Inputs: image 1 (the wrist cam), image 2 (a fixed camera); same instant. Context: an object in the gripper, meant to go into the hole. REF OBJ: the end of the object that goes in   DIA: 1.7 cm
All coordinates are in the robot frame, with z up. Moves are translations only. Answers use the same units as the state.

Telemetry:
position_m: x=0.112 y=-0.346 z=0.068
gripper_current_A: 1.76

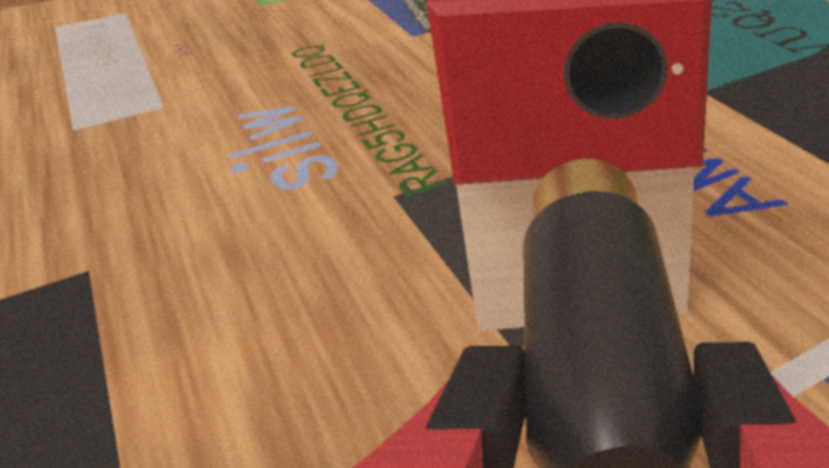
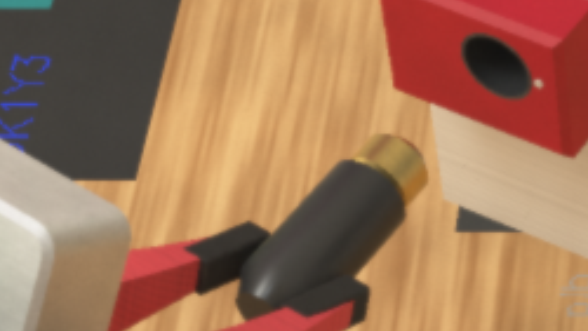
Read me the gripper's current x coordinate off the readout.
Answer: 0.112
